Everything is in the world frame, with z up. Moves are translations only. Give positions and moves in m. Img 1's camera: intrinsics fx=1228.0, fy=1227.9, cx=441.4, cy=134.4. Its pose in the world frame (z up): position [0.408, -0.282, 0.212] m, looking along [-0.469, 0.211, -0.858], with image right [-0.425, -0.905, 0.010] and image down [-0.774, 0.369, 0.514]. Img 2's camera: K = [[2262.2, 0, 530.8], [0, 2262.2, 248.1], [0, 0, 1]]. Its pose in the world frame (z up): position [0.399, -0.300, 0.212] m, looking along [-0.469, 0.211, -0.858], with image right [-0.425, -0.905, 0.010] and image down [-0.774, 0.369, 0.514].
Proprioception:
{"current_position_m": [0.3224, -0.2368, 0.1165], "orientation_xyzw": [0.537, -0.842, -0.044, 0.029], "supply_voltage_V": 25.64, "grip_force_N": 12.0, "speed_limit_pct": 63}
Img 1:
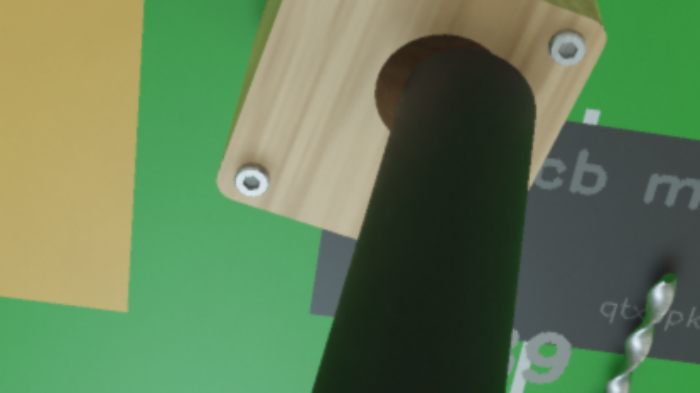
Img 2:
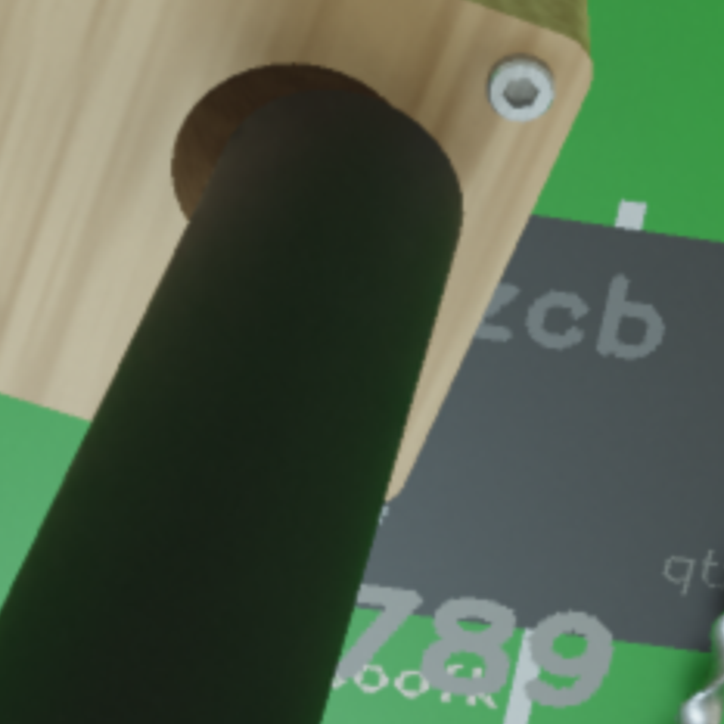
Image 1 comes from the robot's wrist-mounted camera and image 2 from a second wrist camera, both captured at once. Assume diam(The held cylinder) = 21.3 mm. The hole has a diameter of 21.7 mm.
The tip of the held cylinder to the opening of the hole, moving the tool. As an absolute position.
[0.3242, -0.2330, 0.1141]
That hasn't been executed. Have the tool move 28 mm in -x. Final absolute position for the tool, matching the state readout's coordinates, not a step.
[0.2944, -0.2368, 0.1165]
